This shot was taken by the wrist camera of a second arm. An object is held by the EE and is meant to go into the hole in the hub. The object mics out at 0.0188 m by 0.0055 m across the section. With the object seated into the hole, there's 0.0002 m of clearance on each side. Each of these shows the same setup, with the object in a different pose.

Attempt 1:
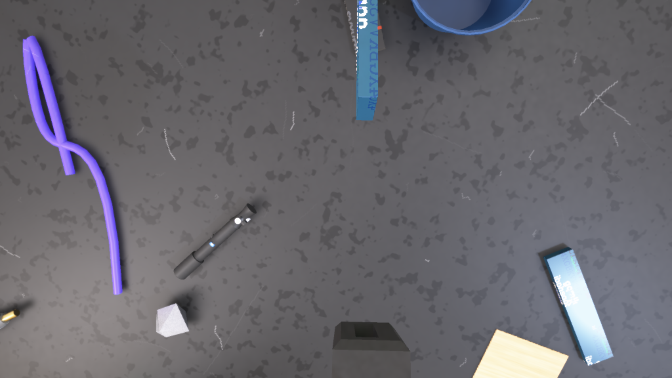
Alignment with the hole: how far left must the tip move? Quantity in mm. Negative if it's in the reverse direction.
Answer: 0.0

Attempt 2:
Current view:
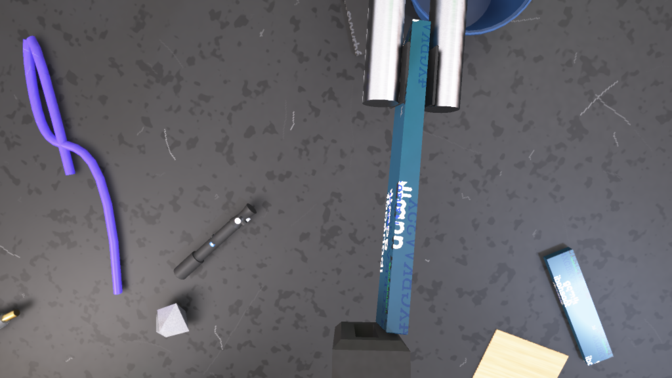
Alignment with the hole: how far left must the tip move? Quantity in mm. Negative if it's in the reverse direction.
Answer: 6.9
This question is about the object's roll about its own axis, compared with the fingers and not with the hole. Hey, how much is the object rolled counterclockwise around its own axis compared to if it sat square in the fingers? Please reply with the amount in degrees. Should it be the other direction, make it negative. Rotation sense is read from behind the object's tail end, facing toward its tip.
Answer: -9.8

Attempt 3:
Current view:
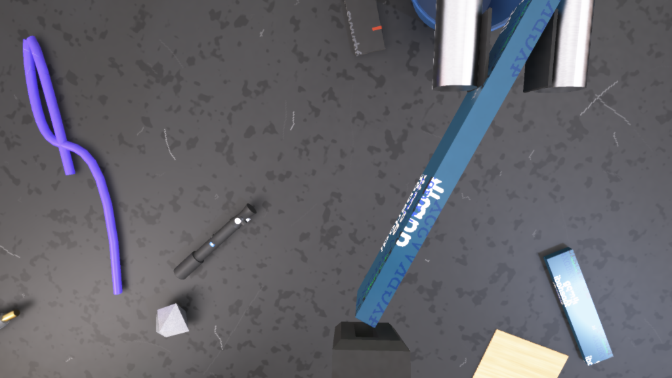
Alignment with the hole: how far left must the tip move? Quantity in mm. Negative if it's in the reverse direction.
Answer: -0.1
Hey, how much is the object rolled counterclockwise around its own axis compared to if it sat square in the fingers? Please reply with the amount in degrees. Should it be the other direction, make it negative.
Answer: -3.8
